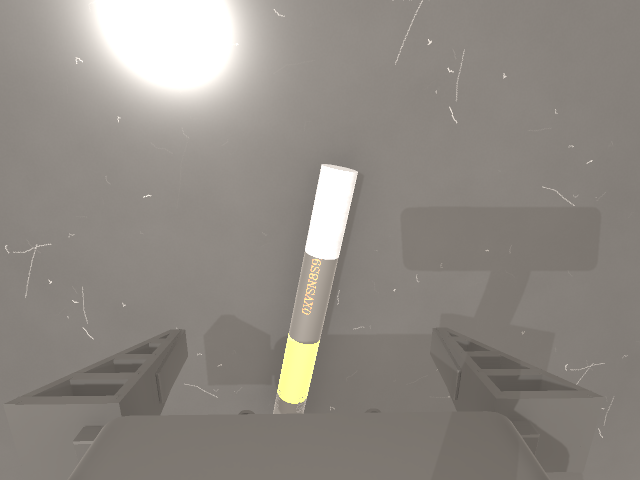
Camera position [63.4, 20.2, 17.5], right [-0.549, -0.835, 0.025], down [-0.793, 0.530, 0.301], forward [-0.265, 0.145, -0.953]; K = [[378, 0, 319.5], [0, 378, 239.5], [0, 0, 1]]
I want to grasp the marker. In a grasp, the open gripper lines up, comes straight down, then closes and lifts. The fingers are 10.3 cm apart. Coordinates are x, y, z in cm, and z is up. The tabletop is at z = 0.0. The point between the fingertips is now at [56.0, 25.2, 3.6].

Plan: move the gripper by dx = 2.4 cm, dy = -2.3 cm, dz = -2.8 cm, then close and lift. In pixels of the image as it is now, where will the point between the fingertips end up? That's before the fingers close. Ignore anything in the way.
[323, 247]

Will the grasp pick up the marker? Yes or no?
Yes
